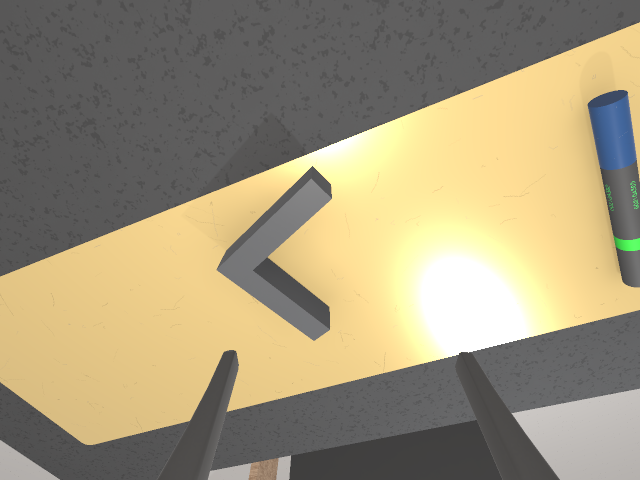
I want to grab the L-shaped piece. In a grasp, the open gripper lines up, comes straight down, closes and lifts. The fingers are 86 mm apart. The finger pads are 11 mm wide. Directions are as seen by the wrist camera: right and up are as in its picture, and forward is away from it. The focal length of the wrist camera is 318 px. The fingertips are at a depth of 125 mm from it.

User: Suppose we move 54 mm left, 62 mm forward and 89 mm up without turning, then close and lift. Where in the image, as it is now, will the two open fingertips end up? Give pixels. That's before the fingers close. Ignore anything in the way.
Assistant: (172, 167) and (318, 168)

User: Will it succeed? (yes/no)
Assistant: no

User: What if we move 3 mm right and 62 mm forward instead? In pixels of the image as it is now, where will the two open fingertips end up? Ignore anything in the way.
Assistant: (269, 319) and (416, 320)

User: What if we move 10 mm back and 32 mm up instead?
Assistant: (230, 280) and (469, 282)

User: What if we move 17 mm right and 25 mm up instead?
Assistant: (279, 293) and (499, 295)

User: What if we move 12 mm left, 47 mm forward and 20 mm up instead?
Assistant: (238, 289) and (398, 290)

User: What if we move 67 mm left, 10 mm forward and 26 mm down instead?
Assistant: (84, 410) and (287, 412)

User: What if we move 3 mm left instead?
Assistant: (231, 358) and (450, 360)

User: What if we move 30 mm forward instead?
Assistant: (253, 335) and (430, 336)

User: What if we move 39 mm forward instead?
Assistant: (257, 330) and (424, 331)
